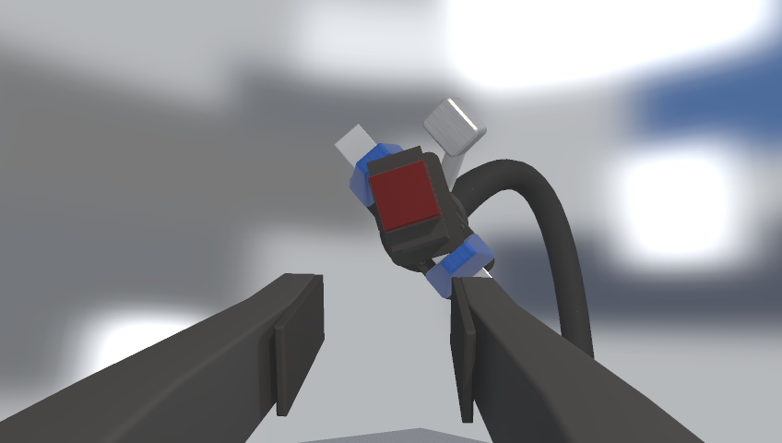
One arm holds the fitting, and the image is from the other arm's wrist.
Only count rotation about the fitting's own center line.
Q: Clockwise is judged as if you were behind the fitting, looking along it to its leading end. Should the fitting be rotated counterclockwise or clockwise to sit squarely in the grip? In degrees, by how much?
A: Clockwise, 24°
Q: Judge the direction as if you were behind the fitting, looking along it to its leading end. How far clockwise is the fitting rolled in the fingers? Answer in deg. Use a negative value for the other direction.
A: -24
